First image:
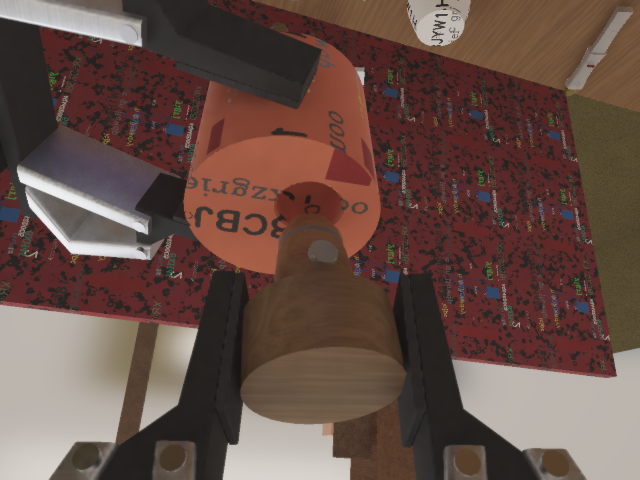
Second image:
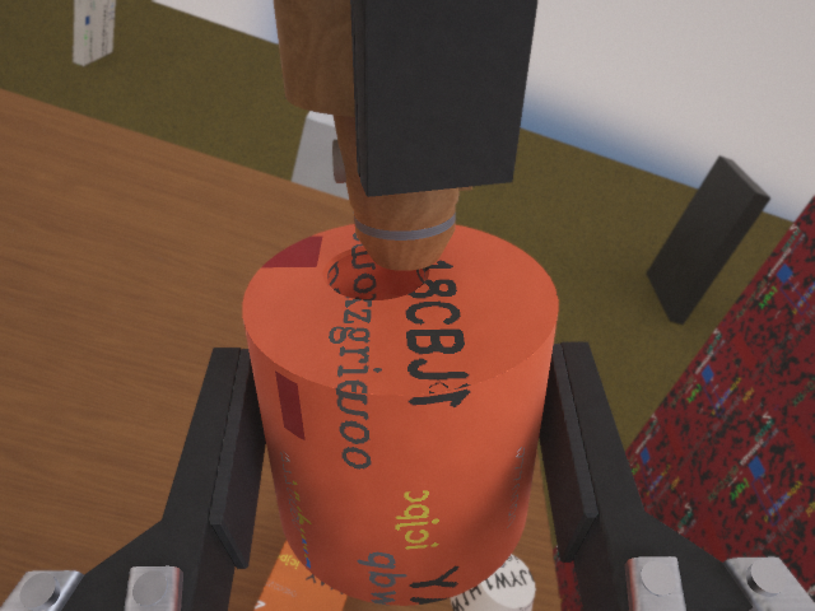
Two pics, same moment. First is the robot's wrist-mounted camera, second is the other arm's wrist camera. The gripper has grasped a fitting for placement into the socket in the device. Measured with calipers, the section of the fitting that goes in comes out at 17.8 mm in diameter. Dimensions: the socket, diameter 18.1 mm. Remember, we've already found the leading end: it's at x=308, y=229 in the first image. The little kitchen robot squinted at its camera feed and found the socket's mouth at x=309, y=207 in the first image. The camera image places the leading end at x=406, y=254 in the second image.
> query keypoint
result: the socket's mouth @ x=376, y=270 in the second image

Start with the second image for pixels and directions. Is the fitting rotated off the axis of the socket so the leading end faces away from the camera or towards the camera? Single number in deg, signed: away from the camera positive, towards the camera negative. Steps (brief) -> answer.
If it were straight, the fitting would be seen about 60° from end-on
It's seen about 63° from end-on
Its rear end leans 63 - 60 = 3° away from the camera, so its leading end points towards the camera
Final answer: -3

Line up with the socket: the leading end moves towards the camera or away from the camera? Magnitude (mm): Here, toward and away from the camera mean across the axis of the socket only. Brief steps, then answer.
The second image: leading end at x=406, y=254, socket at x=376, y=270
The first image: leading end at x=308, y=229, socket at x=309, y=207
Let g be the gap along the axis, d the offset away from the second image's camera, and s the offset to the right in the second image
s ≈ 5.5 mm
In the second image it looks 2.8 mm out along the axis: 0.86 g + 0.52 d - 0.01 s = 2.8
In the first image it looks -0.2 mm across the axis (right is positive): 0.98 d - 0.2 s = -0.2
Solving: g = 2.8 mm, d = 0.9 mm
Final answer: Towards, 0.9 mm

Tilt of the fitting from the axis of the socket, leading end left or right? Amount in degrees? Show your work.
Leading end at x=406, y=254
10 mm back along its center line: x=404, y=203
If it were straight, that would be at x=405, y=204
The difference has a component of 1.4 px left
At about 5.74 px/mm, that's 1.4 / 5.74 = 0.2 mm
Its rear end leans asin(0.2 / 10) = 1° that way, so its leading end points right
Final answer: Right, 1 deg
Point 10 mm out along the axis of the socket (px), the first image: x=309, y=234
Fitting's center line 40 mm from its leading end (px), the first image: x=321, y=356
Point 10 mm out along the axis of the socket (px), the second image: x=374, y=221
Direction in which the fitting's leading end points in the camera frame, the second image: [0.03, 0.86, 0.52]
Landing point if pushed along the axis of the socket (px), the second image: x=406, y=267
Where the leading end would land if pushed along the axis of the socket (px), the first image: x=308, y=221
